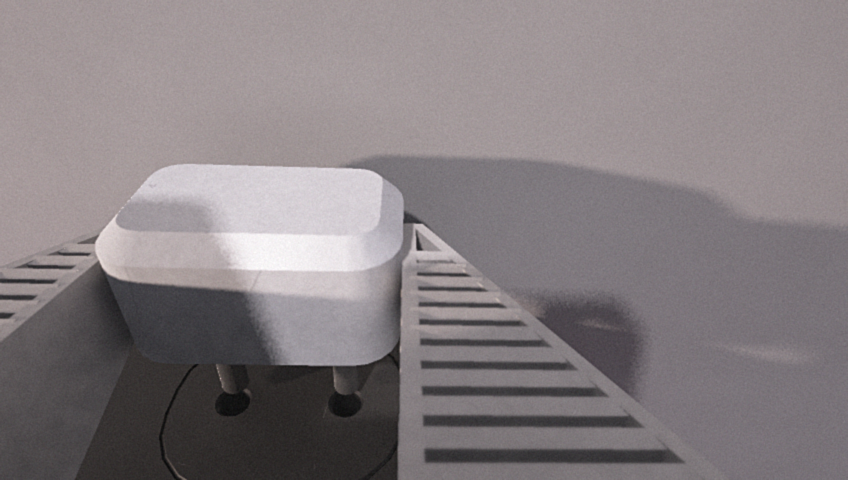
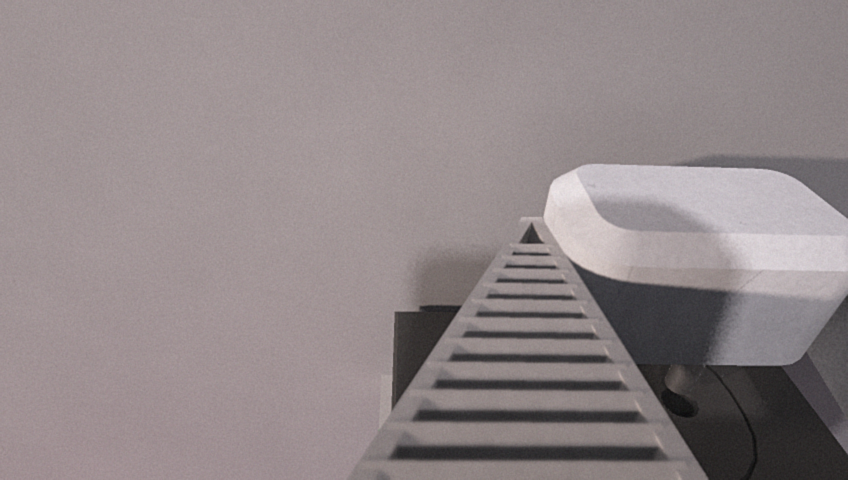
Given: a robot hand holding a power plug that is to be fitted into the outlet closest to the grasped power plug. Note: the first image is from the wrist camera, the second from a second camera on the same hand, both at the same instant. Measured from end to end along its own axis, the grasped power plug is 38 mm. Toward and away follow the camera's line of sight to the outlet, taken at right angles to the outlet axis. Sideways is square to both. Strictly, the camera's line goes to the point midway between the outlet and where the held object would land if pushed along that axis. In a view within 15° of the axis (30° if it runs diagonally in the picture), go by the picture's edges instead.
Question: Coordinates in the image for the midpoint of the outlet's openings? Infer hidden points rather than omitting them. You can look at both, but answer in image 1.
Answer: [290, 402]
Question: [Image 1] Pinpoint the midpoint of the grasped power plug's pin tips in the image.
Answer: [292, 385]
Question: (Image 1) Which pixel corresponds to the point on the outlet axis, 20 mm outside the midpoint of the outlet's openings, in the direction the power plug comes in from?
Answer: [274, 318]
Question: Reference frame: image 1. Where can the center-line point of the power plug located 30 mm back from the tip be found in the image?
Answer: [268, 247]
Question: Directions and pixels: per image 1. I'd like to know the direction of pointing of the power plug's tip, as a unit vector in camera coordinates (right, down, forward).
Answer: [-0.04, 0.81, 0.59]
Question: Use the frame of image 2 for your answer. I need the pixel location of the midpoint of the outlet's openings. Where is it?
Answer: [625, 402]
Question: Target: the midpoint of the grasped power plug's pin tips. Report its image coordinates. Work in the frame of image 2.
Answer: [623, 385]
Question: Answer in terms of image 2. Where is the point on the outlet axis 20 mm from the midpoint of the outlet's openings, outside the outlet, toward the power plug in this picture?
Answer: [663, 318]
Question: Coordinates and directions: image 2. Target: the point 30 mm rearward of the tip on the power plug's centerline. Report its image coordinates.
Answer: [683, 247]
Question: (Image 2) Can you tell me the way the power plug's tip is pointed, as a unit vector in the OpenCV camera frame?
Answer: [-0.04, 0.81, 0.59]
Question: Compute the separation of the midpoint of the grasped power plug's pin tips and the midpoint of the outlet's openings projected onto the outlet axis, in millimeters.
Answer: 1.4 mm
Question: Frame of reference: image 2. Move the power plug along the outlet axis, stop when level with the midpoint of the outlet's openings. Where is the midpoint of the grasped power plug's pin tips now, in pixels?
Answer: [621, 390]
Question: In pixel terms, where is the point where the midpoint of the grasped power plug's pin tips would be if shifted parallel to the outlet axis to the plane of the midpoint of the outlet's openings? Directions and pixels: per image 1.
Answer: [293, 390]
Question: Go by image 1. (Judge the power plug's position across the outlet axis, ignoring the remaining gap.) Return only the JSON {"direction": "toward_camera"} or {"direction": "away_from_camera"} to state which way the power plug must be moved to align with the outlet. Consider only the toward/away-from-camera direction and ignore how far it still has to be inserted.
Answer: {"direction": "toward_camera"}
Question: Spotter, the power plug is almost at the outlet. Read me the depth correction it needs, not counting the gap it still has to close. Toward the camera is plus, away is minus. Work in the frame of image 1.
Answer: +2.2 mm
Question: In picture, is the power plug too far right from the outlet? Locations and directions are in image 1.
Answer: Yes
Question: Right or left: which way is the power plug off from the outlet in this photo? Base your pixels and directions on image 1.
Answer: It's off to the right.
